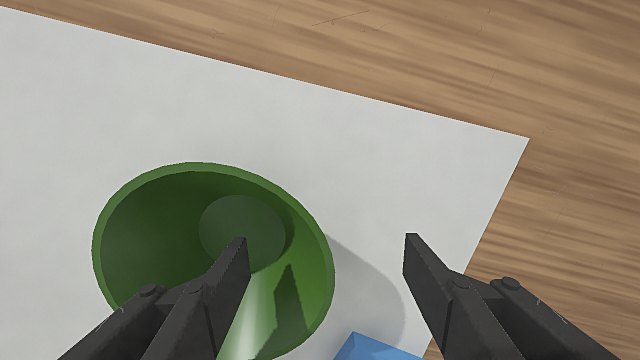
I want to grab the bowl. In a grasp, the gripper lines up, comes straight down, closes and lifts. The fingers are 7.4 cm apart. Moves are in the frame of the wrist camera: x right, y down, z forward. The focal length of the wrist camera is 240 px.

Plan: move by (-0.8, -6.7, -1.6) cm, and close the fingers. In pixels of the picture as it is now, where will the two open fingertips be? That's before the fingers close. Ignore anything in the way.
(217, 108) and (398, 102)

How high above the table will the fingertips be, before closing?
2.5 cm

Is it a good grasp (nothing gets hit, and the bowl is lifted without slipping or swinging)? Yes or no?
No

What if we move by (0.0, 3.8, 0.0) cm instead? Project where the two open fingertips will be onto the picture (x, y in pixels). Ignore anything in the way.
(248, 336) and (403, 333)

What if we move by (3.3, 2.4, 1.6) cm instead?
(318, 292) and (455, 289)

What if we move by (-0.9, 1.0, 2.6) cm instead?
(245, 260) and (372, 257)

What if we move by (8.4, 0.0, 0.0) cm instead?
(423, 257) and (580, 254)
